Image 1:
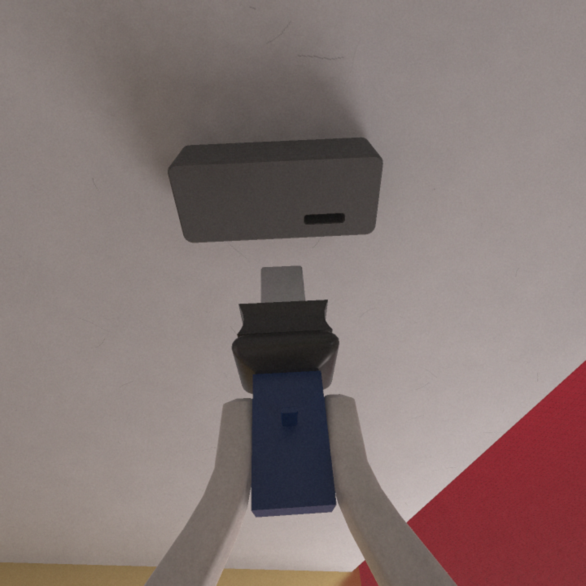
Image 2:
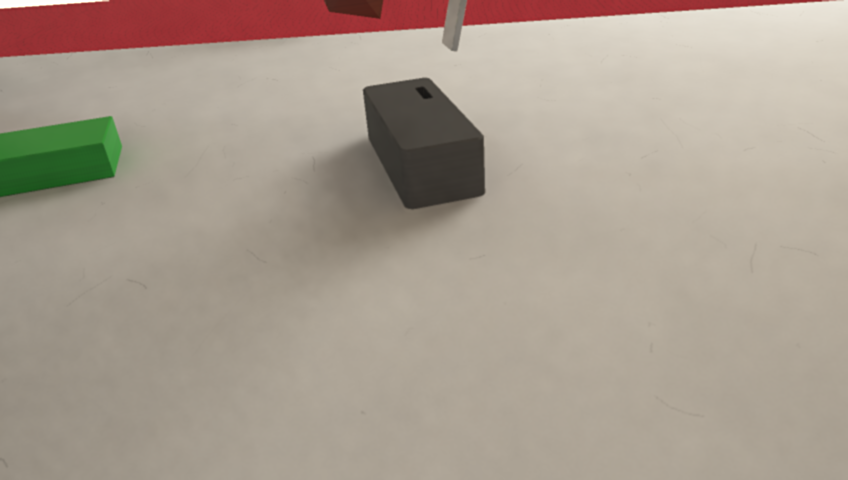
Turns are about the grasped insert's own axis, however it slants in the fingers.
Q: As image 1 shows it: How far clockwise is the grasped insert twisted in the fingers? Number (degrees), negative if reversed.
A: 0

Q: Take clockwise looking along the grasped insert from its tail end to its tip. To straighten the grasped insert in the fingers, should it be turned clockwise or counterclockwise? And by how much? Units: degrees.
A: 0 degrees
